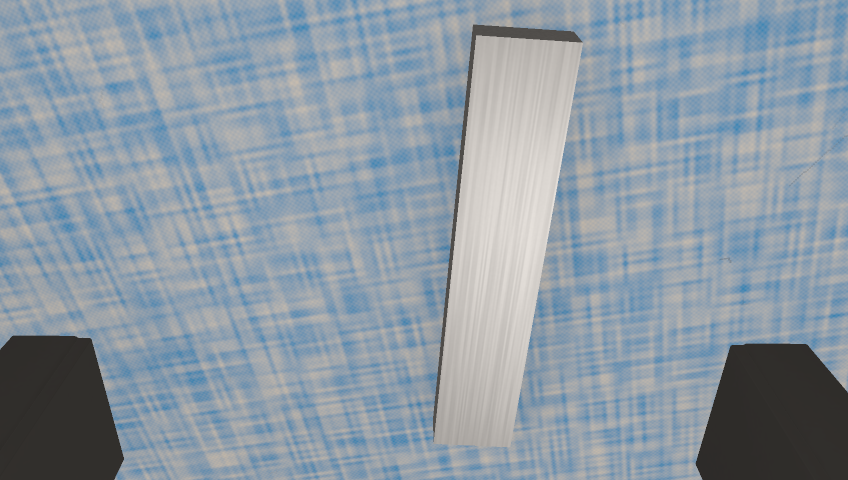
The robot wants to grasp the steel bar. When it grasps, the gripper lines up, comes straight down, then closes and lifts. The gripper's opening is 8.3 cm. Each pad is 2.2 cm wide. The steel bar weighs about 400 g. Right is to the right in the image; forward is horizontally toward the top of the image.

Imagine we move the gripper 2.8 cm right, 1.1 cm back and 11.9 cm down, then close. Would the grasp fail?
No

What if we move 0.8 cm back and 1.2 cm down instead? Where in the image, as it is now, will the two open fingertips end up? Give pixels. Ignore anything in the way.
(150, 384) and (673, 390)

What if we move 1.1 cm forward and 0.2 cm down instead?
(97, 328) and (721, 335)
